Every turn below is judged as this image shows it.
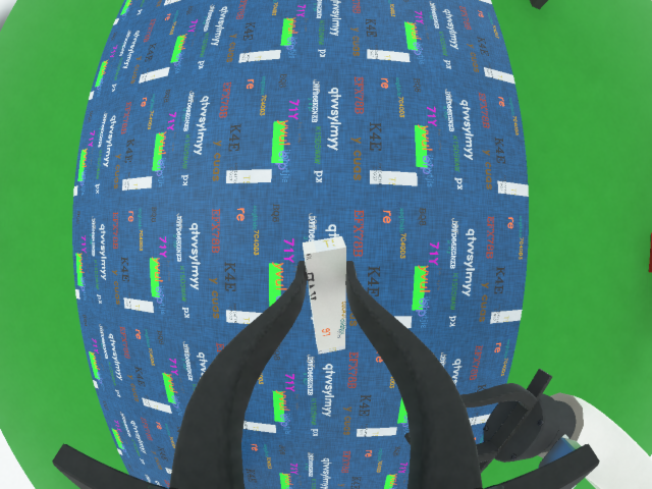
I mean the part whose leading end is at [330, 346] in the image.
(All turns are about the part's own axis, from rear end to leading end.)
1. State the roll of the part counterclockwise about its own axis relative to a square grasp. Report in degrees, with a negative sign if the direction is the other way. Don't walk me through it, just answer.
12
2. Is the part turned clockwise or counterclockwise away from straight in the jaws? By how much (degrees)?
12 deg counterclockwise
